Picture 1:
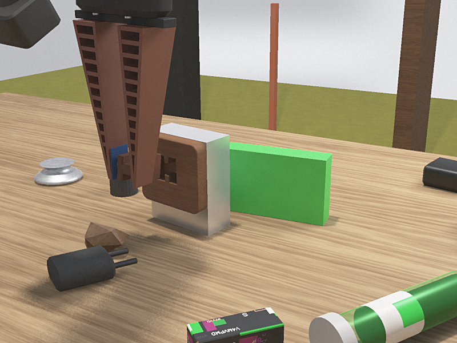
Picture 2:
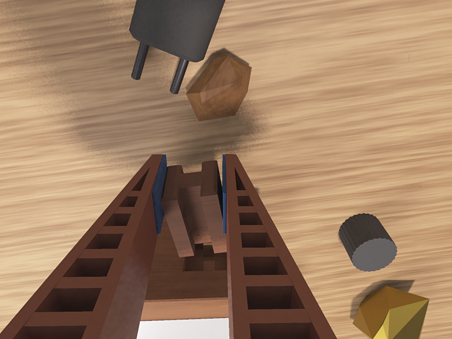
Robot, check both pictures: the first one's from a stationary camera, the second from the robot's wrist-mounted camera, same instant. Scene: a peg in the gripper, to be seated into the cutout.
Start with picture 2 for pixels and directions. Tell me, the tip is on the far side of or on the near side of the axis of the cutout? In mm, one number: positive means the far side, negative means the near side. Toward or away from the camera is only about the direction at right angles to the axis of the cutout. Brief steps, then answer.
Picture 2: tip at (205, 237), cutout at (208, 251)
Picture 1: tip at (151, 163), cutout at (166, 169)
Let g be the gap along the axis, d the offset away from picture 2's camera, and s the offset to the right in picture 2
s ≈ -1.3 mm
In picture 2 it looks 5.8 mm out along the axis: 0.72 g + 0.69 d = 5.8
In picture 1 it looks -8.6 mm across the axis (down is positive): 0.91 d - 0.41 s = -8.6
Solving: g = 17.7 mm, d = -10.0 mm
Answer: -10.0
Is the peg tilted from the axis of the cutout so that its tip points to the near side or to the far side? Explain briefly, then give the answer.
Tip at (205, 237)
30 mm back along its center line: (190, 181)
If it were straight, that would be at (203, 174)
The difference has a component of 4.9 px to the near side
At about 1.44 px/mm, that's 4.9 / 1.44 = 3.4 mm
Its rear end leans asin(3.4 / 30) = 7° that way, so its tip points to the far side
Answer: Far side
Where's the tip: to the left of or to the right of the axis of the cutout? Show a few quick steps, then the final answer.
Tip at (205, 237), cutout at (208, 251)
Gap along the axis ≈ 17.4 mm
Pushed straight in, it lands at (206, 267)
Its miss has a component of 3.0 px left
Scale that way ≈ 2.23 px/mm
Offset = 3.0 / 2.23 = 1.3 mm
Answer: Left
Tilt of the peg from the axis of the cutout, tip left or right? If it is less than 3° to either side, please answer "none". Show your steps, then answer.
Tip at (205, 237)
30 mm back along its center line: (190, 181)
If it were straight, that would be at (203, 174)
The difference has a component of 12.7 px left
At about 2.76 px/mm, that's 12.7 / 2.76 = 4.6 mm
Its rear end leans asin(4.6 / 30) = 9° that way, so its tip points right
Answer: Right
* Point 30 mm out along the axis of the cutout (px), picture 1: (139, 178)
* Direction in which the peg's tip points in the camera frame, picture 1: [0.50, -0.17, 0.85]
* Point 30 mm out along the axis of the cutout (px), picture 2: (207, 198)
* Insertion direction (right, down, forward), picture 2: [-0.01, 0.86, 0.50]
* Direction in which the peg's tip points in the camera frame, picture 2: [0.14, 0.79, 0.60]
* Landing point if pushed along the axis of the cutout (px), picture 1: (166, 158)
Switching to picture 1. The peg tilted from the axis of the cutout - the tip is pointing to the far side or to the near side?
Far side
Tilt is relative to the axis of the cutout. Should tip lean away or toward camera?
toward
